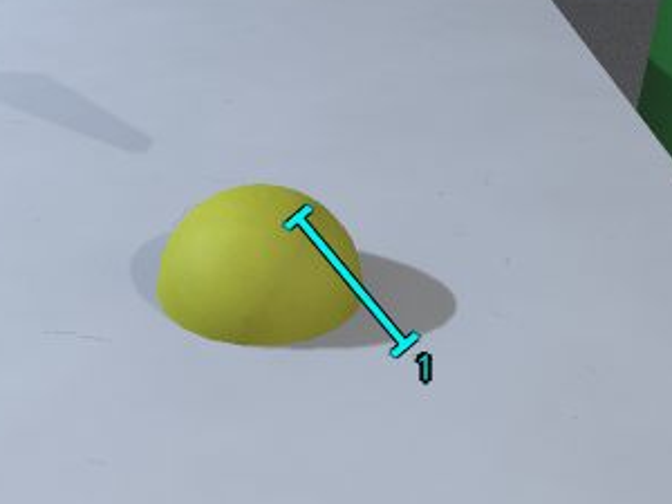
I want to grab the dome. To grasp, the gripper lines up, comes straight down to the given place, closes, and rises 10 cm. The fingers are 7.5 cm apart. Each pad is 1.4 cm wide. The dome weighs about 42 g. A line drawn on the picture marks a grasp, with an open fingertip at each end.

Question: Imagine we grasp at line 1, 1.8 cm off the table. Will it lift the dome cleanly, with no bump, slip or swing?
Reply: No.
